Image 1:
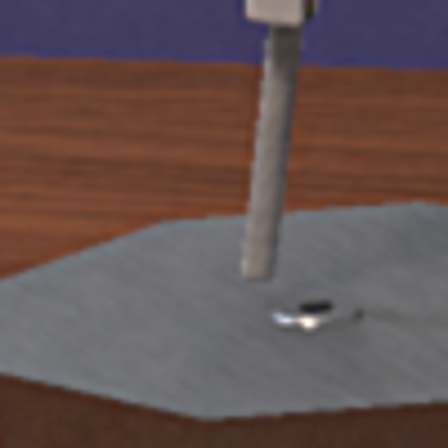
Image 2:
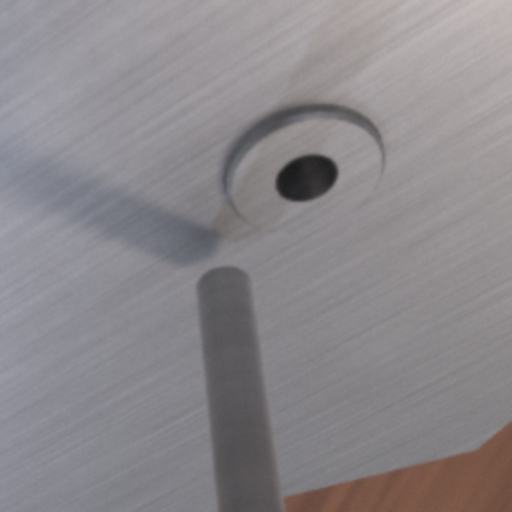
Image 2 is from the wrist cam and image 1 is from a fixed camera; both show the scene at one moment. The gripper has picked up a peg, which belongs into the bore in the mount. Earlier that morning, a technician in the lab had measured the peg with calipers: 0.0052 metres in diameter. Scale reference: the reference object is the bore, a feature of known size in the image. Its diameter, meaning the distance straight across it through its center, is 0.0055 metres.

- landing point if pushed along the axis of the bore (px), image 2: (219, 266)

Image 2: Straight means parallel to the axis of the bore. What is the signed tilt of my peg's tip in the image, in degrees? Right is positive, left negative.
4°
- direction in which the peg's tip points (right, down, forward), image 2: [-0.03, -0.73, 0.68]
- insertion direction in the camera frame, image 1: [0.07, 0.98, 0.16]
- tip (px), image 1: (258, 280)
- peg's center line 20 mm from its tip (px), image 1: (272, 150)
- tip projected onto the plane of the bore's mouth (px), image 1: (258, 294)
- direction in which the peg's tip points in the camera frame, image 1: [-0.10, 0.99, 0.08]
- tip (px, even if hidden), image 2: (223, 283)
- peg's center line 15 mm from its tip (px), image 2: (237, 397)
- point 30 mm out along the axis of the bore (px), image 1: (304, 112)
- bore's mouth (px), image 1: (316, 307)
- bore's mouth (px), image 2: (306, 178)

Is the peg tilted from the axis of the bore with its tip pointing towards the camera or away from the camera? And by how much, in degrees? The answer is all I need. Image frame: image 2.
11 degrees away

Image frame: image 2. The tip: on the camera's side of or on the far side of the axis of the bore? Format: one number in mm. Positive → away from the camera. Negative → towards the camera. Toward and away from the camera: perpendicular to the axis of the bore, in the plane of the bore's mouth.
+7.5

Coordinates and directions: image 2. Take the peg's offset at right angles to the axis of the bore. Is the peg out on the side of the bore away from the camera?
Yes
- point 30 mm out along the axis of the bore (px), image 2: (392, 460)

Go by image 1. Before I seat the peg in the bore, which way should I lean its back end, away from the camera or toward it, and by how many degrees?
Toward the camera, by 5 degrees.

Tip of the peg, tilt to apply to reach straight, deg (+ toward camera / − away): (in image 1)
-5°

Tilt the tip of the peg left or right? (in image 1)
Right
